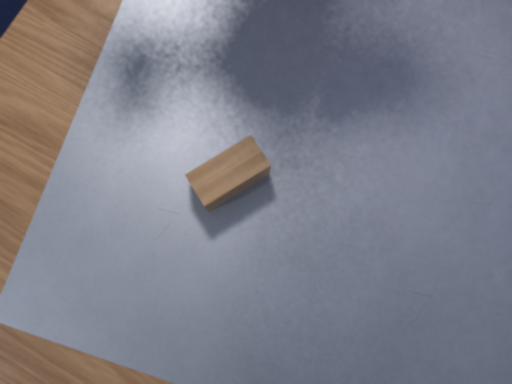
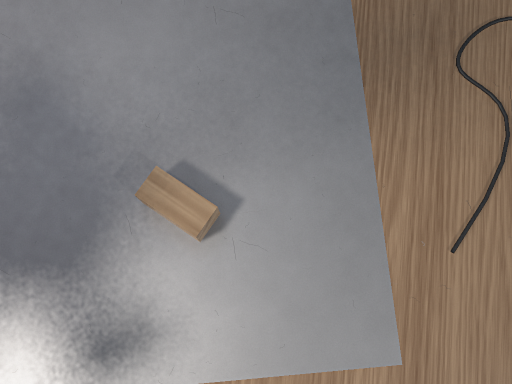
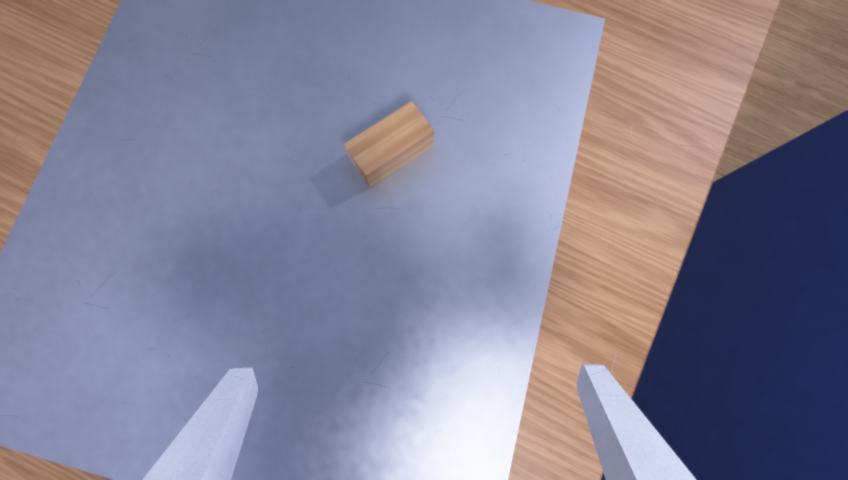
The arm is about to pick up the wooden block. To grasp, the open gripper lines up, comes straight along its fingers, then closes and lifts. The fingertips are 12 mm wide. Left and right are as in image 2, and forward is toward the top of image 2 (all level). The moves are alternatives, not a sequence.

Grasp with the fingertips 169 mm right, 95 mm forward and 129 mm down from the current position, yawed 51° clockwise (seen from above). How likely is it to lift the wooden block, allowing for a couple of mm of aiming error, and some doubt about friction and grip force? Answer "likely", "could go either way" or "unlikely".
unlikely

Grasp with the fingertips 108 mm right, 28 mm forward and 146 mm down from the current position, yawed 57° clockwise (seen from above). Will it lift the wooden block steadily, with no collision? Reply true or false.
false

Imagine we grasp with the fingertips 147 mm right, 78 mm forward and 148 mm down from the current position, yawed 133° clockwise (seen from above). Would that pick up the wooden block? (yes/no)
no
